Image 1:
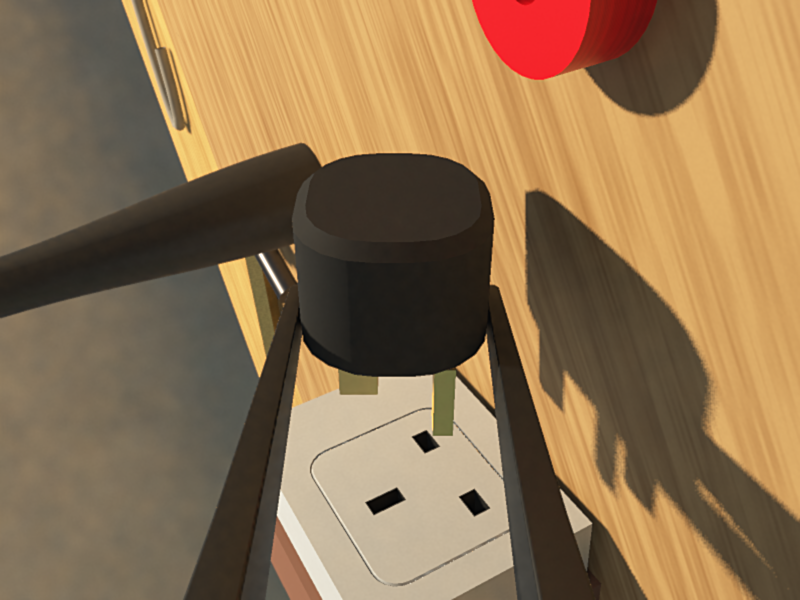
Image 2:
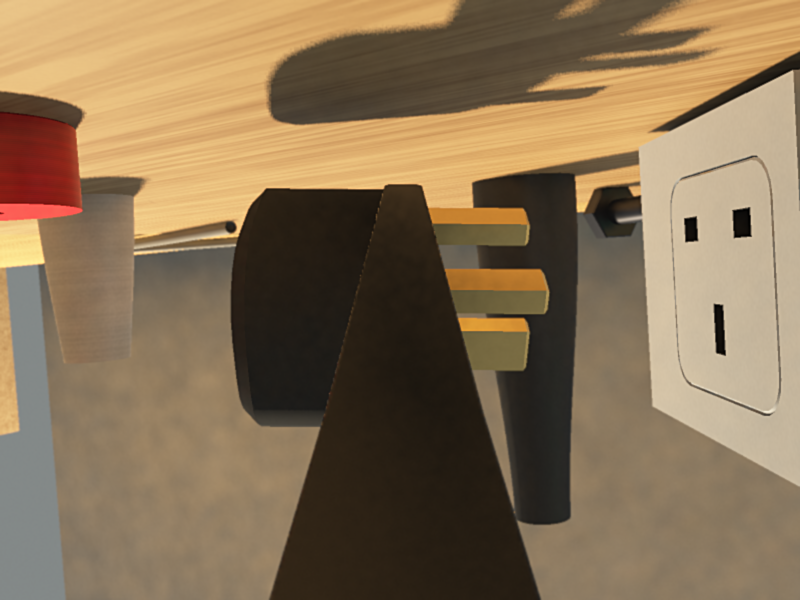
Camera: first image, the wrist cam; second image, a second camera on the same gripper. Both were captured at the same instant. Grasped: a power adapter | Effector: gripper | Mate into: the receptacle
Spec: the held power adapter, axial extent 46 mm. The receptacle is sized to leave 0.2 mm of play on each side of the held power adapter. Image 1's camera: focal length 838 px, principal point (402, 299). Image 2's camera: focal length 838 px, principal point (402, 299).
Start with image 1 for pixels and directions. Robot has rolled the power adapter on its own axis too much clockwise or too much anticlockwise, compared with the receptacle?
clockwise
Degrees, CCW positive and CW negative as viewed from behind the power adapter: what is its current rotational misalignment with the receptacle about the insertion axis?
-29°
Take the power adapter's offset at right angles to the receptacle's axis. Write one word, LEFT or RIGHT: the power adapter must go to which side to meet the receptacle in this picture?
RIGHT
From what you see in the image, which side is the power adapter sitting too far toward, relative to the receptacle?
The left
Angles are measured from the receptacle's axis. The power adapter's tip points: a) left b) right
a
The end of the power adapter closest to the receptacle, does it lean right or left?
It leans left.
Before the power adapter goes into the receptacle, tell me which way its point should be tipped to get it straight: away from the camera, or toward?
Away
